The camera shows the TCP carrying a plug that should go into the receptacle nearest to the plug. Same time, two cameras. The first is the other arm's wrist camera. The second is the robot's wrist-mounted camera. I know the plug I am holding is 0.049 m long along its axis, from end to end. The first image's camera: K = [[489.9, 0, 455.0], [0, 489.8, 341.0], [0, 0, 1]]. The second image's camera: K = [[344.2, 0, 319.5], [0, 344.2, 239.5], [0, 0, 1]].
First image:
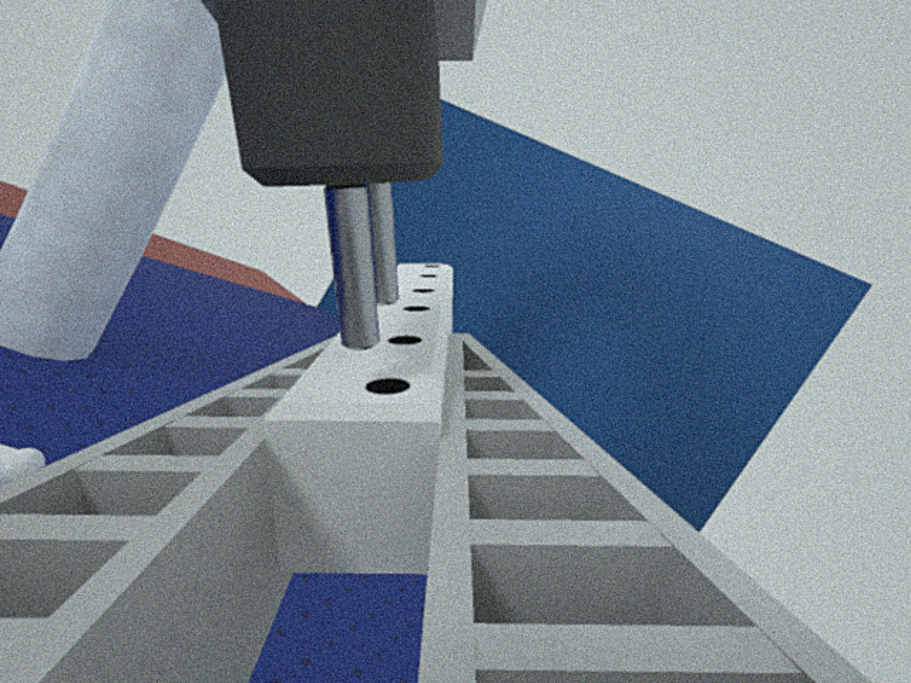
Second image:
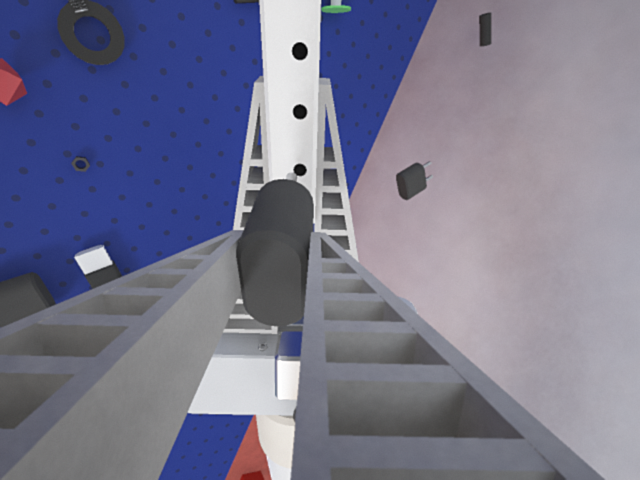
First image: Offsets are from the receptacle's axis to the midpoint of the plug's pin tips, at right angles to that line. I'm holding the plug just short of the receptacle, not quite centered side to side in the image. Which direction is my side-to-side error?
Leftward.
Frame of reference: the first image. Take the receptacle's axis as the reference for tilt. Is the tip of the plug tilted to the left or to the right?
The tip is tilted to the right.
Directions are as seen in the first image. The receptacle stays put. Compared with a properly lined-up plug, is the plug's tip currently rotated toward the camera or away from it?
The tip is rotated 2.3° away from the camera.
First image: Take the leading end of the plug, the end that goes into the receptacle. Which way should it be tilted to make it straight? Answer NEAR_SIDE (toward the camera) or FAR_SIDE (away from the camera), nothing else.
NEAR_SIDE
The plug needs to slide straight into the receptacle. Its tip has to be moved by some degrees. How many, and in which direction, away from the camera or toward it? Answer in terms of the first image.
2.3 degrees, toward the camera.
